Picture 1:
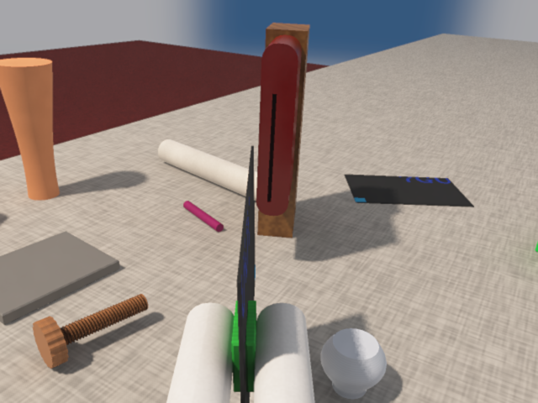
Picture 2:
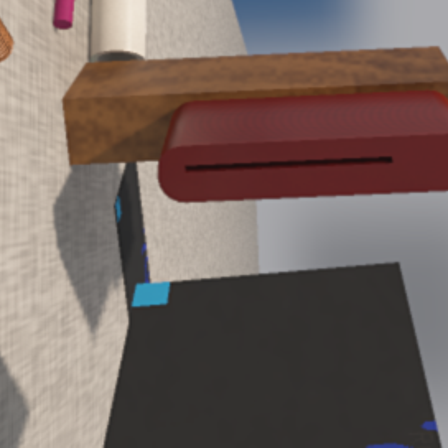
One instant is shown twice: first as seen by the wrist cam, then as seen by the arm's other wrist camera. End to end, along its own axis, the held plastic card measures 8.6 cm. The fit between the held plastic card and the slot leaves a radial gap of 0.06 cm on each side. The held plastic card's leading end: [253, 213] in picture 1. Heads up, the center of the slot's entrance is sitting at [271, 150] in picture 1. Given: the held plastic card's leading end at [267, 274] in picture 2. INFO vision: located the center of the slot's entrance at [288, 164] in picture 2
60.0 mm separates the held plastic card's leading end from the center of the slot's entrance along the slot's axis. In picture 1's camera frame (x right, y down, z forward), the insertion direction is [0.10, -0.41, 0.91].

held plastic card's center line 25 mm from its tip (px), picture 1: [251, 246]
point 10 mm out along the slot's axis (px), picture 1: [269, 157]
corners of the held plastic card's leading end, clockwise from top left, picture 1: [251, 149], [253, 149], [255, 271], [253, 271]
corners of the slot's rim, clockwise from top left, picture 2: [186, 165], [391, 156], [391, 163], [186, 172]
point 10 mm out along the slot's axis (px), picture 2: [289, 179]
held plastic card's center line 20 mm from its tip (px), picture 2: [268, 337]
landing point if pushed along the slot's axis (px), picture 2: [268, 162]
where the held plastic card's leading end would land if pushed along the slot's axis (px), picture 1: [269, 160]

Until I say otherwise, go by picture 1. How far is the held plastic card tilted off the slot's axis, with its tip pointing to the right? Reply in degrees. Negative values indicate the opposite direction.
-6

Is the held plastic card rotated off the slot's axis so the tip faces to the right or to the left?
left

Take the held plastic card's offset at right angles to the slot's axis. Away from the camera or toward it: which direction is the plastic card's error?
Away from the camera.

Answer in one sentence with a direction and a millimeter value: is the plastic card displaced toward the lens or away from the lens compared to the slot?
It is displaced 5.3 mm away from the lens.

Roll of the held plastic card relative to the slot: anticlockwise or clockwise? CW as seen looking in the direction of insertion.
anticlockwise

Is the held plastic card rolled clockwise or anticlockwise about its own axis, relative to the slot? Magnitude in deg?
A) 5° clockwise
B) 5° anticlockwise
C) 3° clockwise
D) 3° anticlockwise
D
